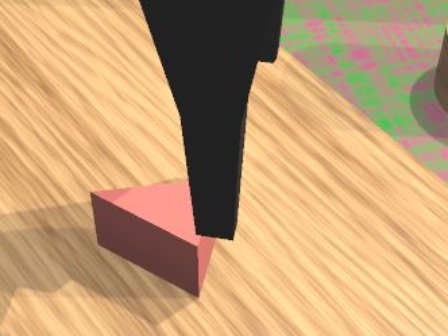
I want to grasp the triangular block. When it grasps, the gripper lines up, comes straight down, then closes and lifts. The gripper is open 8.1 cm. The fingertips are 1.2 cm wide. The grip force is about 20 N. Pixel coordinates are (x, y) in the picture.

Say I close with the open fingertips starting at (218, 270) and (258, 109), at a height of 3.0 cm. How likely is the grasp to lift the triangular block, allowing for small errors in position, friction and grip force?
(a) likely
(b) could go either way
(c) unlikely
c
